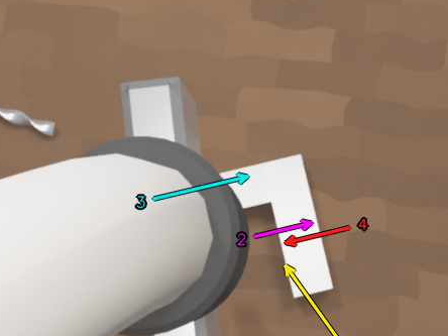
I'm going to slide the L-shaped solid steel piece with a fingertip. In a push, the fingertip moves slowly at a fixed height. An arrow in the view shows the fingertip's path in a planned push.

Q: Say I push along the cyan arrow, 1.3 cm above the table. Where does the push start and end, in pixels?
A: From (154, 198) to (247, 176)

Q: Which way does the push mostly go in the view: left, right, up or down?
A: right

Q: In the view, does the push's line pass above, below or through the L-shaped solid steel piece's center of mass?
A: Above it

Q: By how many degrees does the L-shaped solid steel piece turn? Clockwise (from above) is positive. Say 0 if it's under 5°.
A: 18
